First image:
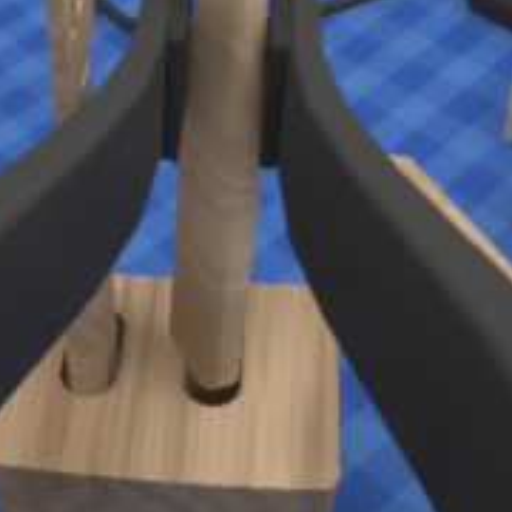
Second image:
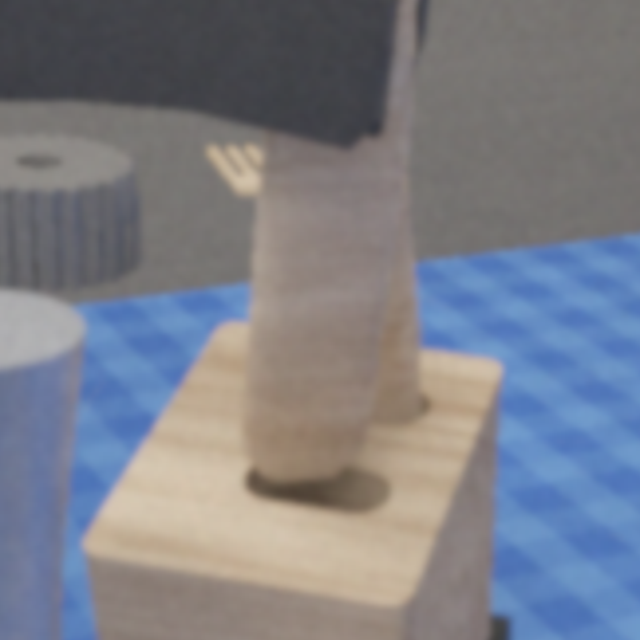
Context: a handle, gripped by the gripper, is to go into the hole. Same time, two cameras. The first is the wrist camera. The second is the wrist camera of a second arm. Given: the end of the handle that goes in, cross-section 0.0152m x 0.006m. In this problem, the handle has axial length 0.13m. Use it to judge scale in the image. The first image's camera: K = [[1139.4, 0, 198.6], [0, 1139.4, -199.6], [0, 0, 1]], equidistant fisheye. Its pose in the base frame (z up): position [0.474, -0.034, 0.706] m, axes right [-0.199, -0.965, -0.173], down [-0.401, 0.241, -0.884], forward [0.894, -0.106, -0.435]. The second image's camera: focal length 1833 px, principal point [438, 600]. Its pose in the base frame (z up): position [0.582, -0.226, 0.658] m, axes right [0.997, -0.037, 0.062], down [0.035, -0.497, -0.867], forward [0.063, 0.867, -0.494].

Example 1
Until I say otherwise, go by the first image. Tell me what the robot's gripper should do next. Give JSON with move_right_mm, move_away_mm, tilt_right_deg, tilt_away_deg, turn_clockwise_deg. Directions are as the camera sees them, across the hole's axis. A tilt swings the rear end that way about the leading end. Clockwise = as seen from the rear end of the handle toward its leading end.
{"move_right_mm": 1.8, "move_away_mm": 2.3, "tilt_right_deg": -1, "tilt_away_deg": -7, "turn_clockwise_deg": 32}
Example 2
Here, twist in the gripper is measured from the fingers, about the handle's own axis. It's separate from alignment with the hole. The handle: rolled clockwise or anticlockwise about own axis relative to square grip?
anticlockwise
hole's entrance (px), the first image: [214, 358]
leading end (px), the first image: [201, 368]
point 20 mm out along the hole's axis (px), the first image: [219, 278]
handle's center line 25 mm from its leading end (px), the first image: [211, 249]
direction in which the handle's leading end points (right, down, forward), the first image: [-0.05, 0.94, 0.34]
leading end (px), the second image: [301, 469]
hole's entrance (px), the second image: [317, 485]
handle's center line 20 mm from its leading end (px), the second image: [316, 331]
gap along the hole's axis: 0.001 m
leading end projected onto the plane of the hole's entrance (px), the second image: [301, 473]
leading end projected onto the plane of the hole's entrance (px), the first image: [201, 370]
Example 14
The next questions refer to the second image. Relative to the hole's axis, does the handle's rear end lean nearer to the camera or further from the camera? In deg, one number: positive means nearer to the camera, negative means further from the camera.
3.4
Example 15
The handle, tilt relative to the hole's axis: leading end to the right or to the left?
left
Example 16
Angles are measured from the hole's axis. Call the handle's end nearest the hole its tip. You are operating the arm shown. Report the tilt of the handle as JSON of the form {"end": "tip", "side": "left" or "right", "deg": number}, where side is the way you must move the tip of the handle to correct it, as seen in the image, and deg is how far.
{"end": "tip", "side": "right", "deg": 6.4}
